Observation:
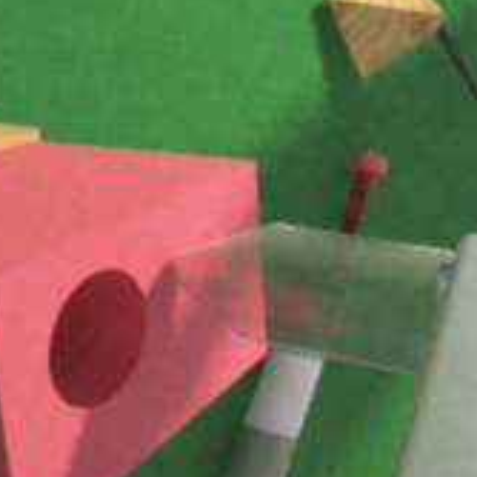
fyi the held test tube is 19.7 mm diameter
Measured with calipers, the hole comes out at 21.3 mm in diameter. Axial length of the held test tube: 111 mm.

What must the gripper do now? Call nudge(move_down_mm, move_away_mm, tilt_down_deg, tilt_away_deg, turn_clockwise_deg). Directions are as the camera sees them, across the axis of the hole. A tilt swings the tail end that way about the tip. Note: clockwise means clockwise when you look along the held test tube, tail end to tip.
nudge(12.8, -13.7, -3, 4, 0)

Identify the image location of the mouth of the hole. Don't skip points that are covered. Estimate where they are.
(101, 338)

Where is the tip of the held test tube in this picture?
(178, 266)

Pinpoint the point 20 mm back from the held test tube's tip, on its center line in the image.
(279, 284)

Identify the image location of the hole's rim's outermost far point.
(144, 340)

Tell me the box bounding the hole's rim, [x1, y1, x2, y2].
[48, 268, 146, 408]

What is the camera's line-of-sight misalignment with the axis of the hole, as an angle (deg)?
53°

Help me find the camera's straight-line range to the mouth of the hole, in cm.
15.0 cm

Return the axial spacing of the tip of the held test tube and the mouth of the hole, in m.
0.001 m

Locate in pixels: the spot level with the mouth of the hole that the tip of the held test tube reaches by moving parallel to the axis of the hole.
(171, 265)

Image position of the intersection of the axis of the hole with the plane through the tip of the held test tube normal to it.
(108, 339)
